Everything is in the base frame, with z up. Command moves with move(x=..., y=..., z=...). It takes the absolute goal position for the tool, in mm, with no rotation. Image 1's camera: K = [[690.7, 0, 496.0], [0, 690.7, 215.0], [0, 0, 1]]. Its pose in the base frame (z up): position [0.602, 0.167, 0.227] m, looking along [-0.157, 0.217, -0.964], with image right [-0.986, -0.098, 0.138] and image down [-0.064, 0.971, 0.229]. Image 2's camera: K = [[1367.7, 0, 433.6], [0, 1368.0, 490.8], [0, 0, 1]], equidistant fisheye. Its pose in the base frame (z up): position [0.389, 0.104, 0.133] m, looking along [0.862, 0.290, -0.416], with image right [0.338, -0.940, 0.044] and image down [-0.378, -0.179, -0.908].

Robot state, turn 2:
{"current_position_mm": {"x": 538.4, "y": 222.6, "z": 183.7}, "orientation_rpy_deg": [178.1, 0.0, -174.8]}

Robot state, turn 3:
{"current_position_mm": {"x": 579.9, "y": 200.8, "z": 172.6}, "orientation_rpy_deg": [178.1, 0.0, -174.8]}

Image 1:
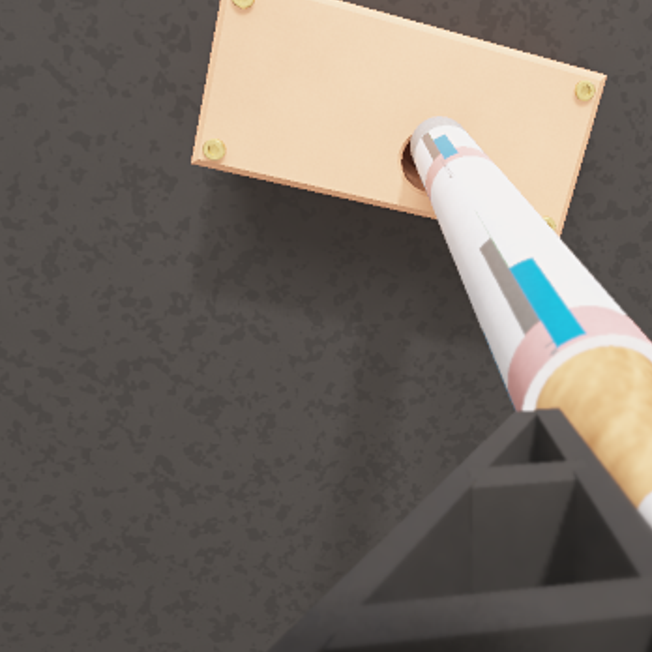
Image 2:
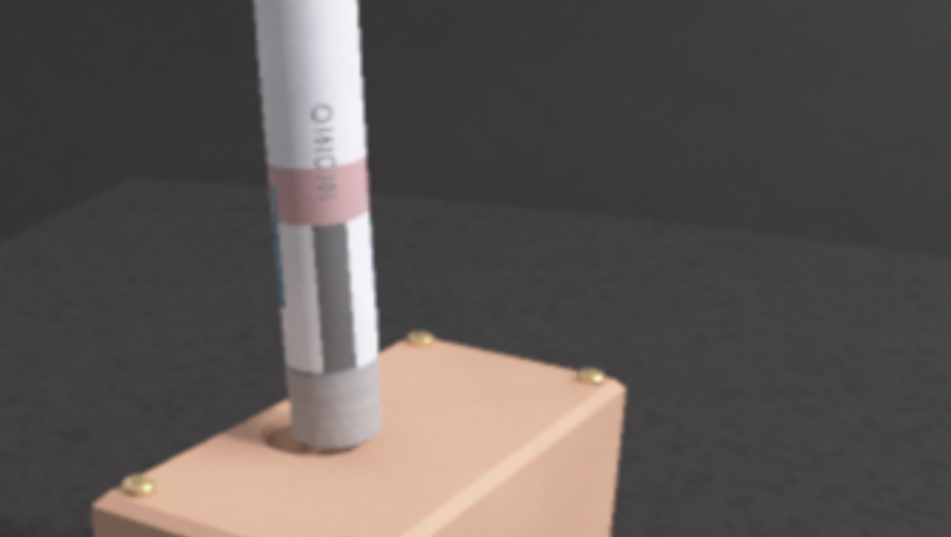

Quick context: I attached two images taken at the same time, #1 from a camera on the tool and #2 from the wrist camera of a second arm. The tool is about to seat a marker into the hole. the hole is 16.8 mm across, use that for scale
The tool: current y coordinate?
200.8
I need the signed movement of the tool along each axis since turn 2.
{"x": 41.5, "y": -21.8, "z": -11.1}
